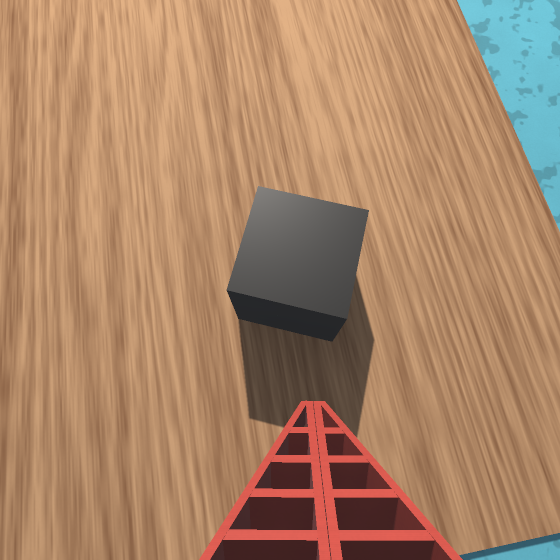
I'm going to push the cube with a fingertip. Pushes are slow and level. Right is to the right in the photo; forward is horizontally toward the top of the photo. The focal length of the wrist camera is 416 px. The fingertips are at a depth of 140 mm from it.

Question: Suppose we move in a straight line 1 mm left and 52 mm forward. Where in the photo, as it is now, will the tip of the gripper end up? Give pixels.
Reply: (307, 267)

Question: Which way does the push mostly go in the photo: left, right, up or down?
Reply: up

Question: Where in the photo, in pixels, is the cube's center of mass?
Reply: (297, 269)

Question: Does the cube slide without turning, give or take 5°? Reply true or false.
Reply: false

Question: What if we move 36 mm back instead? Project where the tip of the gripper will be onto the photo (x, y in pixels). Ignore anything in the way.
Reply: (314, 532)

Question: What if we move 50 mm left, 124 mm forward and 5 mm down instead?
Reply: (193, 118)
